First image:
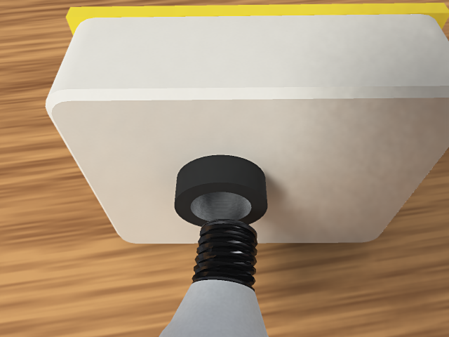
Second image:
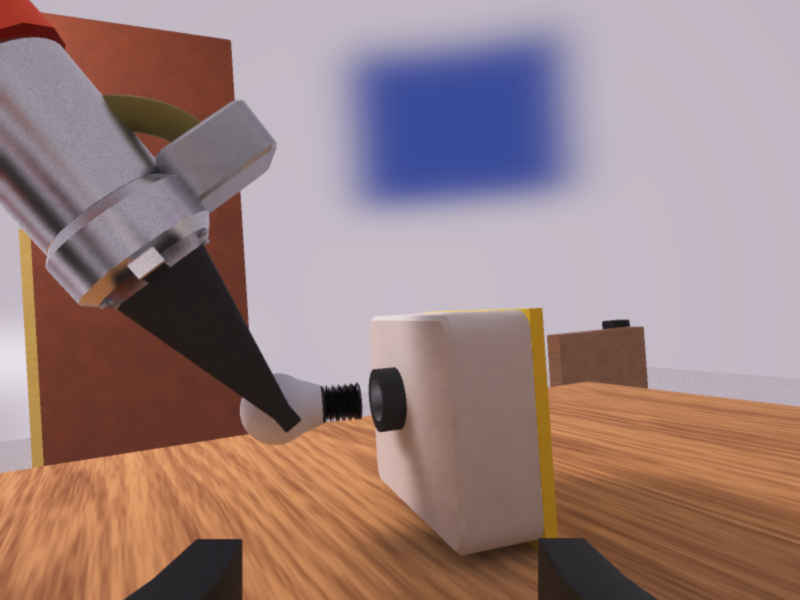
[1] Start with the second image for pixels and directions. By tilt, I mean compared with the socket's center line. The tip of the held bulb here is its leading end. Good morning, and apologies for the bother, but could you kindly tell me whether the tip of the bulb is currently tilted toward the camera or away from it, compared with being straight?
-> Toward
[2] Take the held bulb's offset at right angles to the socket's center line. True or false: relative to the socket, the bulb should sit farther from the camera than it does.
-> True
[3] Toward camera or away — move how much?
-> 2.5 mm away from the camera.
